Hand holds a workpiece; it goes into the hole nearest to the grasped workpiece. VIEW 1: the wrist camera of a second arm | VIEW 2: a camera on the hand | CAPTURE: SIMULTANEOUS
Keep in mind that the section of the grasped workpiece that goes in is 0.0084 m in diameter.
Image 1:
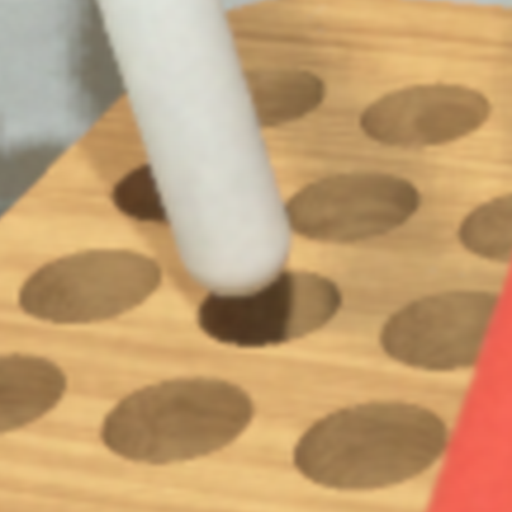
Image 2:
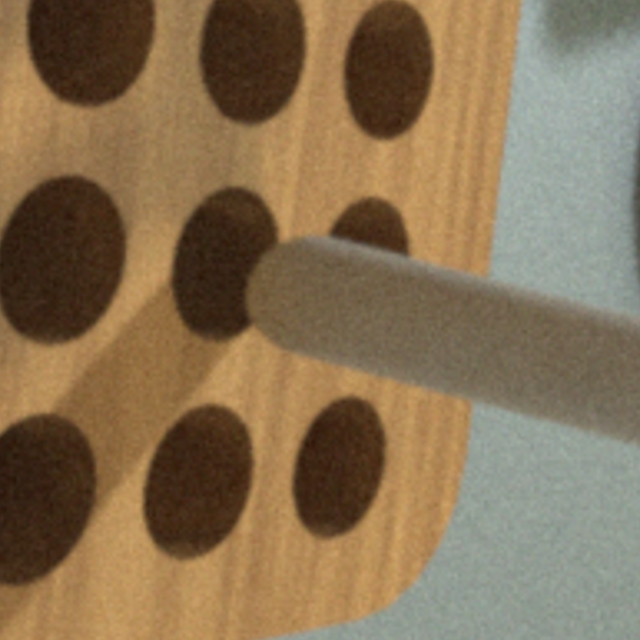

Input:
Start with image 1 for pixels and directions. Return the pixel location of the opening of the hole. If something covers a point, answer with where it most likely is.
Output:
(268, 307)
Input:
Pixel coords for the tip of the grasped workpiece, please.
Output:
(249, 285)
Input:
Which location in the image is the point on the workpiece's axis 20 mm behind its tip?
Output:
(179, 63)
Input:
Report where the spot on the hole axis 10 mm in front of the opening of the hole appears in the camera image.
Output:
(253, 194)
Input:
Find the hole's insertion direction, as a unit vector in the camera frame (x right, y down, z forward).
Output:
[0.05, 0.92, 0.39]
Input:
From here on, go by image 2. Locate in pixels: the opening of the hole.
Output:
(227, 264)
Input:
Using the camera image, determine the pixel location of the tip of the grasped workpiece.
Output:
(260, 282)
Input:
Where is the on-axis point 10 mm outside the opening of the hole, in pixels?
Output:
(350, 280)
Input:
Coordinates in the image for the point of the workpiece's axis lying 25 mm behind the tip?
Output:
(581, 365)
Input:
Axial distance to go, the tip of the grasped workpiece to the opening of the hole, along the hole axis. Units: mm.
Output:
2.3 mm
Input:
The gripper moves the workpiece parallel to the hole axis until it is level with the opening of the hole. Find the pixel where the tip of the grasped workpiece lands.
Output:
(232, 278)
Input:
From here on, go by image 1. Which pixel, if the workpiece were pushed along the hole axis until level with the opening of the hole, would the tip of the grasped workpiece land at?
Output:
(253, 310)
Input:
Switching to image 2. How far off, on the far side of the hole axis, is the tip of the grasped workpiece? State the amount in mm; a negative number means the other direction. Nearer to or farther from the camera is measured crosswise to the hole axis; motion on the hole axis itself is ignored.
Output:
0.8
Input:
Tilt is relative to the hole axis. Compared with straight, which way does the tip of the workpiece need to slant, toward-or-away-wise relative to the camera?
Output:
Away from the camera
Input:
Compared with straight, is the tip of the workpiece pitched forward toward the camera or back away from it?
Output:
The tip is pitched forward toward the camera.
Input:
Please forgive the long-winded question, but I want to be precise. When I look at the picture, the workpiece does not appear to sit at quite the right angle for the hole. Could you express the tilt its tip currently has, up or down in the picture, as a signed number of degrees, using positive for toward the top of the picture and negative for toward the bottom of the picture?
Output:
+6°
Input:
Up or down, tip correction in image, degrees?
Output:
Down 6°
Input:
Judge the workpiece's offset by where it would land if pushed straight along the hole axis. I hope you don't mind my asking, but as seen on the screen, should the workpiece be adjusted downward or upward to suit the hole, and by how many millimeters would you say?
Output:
Upward, 0.9 mm
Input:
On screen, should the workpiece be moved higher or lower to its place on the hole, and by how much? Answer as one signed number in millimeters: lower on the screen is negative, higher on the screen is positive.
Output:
+0.9 mm
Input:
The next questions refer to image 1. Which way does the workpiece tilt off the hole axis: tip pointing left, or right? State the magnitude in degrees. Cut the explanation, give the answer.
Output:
right, 8°
